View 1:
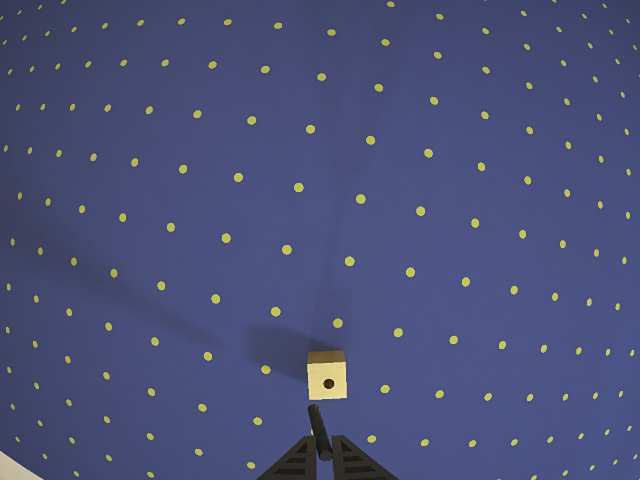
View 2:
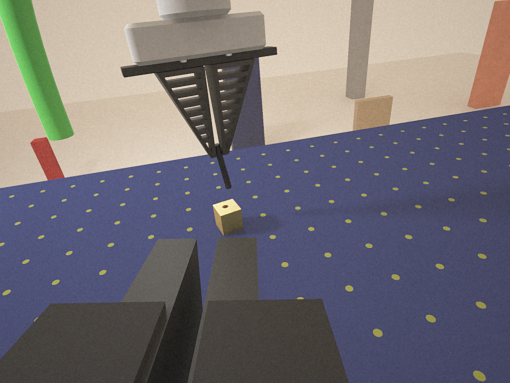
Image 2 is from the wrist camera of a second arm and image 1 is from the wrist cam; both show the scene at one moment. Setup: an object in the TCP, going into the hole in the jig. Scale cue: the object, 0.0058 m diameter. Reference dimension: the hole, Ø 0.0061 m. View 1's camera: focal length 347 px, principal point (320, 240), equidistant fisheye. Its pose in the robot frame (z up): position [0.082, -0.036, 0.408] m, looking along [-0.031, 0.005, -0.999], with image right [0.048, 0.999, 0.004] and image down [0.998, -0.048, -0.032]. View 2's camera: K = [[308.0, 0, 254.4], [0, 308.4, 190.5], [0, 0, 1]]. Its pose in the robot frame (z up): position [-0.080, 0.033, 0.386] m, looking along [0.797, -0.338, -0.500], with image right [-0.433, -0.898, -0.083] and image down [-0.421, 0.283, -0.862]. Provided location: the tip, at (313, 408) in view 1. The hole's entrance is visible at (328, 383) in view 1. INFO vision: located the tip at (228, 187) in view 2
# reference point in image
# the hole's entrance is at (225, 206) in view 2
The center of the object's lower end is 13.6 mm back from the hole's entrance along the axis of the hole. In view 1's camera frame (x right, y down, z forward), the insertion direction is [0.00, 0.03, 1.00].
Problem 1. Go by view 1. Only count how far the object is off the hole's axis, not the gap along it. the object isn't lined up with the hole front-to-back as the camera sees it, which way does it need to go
forward, toward the camera

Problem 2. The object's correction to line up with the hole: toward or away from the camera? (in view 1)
Toward

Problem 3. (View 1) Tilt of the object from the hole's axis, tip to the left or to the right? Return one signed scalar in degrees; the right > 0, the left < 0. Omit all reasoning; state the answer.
-7
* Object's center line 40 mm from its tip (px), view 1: (324, 450)
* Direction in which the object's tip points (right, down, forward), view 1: [-0.13, 0.03, 0.99]
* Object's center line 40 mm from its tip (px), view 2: (217, 149)
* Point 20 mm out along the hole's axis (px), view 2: (222, 187)
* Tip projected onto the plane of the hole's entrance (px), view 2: (230, 200)
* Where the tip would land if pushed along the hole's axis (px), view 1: (313, 398)

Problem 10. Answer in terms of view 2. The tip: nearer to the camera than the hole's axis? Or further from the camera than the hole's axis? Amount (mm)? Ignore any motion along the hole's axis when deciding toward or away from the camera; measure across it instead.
Further, 10 mm

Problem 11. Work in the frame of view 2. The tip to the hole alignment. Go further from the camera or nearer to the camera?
Nearer
